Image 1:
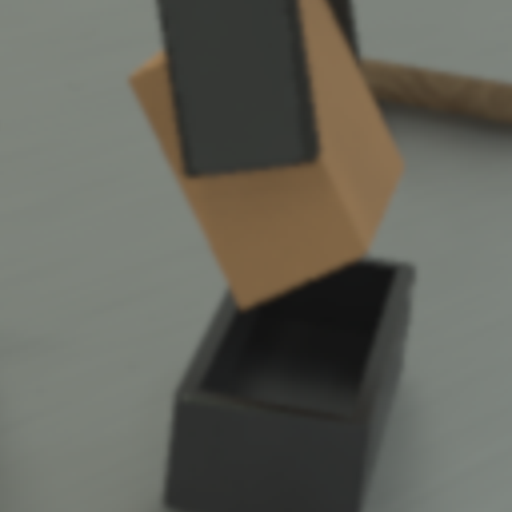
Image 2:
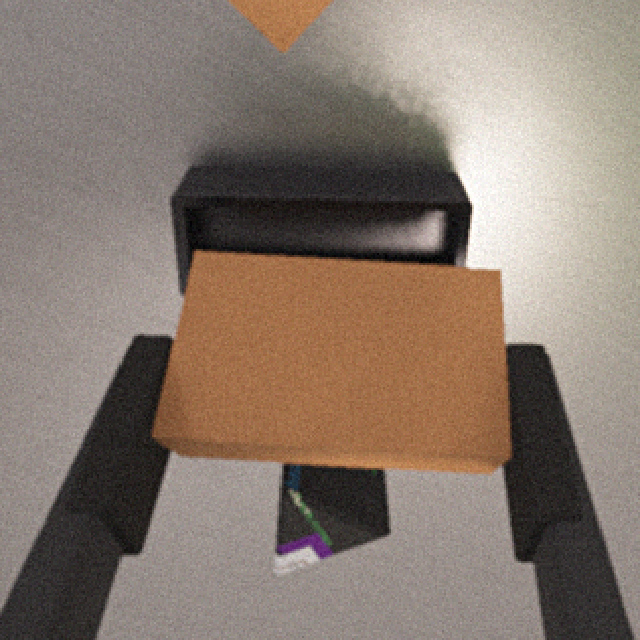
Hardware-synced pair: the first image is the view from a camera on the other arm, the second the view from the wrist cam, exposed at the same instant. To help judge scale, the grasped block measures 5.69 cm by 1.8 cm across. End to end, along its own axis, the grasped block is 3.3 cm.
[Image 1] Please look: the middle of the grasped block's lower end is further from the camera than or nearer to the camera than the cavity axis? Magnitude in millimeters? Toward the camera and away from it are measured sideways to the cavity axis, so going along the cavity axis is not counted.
Nearer, 5.3 mm

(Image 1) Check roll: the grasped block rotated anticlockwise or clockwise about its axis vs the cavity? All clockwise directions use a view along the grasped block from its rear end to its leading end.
Anticlockwise

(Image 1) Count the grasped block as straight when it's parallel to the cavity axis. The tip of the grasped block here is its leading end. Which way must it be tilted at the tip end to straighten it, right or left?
left

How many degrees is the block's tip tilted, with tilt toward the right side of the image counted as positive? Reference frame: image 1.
33°

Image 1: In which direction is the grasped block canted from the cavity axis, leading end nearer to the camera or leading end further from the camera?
Nearer

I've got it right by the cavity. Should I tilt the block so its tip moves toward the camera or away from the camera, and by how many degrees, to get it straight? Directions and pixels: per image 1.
Tip away from the camera, 9°
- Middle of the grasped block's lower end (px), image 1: [329, 232]
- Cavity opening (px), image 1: [305, 323]
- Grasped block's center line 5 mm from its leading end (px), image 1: [313, 200]
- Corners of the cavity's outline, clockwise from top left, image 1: [266, 245], [398, 266], [351, 416], [196, 390]
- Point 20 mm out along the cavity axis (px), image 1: [322, 191]
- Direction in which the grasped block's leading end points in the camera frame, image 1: [0.44, 0.90, 0.09]
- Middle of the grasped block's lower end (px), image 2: [350, 280]
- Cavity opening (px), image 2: [325, 250]
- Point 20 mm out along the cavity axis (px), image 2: [323, 301]
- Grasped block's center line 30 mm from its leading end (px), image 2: [335, 438]
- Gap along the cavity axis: 15.9 mm
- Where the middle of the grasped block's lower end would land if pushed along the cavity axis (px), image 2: [348, 242]
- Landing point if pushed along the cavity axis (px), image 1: [315, 338]

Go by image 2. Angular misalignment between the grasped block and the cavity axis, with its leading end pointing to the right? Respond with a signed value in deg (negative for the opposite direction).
6
